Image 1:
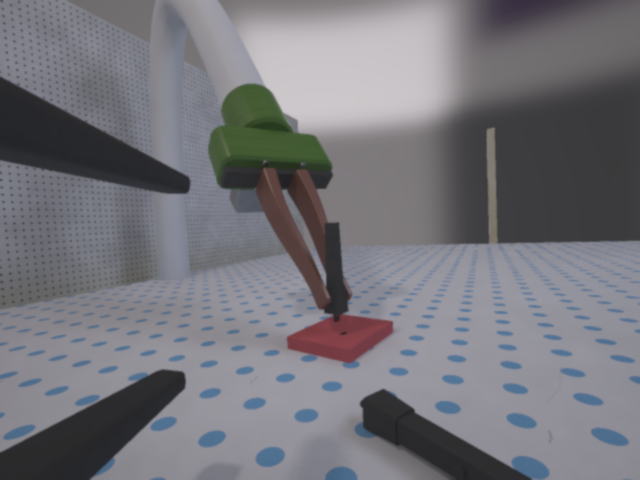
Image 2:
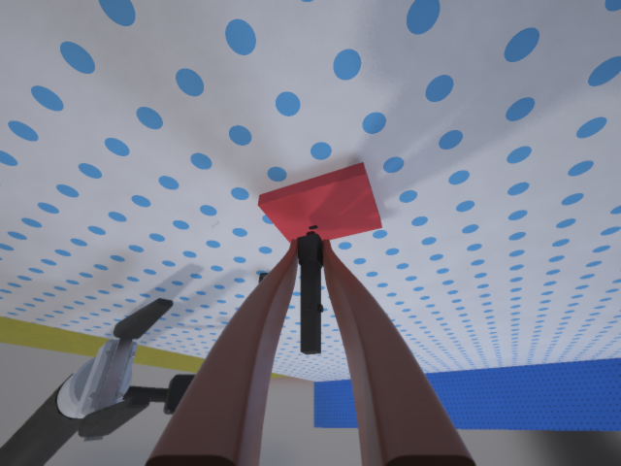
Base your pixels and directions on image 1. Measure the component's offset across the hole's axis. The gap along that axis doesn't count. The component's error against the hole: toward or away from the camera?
Away
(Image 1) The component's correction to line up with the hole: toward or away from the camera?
Toward
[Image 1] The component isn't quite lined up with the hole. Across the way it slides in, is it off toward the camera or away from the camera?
away
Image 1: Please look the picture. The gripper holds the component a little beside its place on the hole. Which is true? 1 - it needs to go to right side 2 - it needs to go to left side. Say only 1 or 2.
1
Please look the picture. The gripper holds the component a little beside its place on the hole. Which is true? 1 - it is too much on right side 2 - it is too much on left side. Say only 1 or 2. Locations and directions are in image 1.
2
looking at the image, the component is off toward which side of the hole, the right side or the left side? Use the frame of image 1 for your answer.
the left side
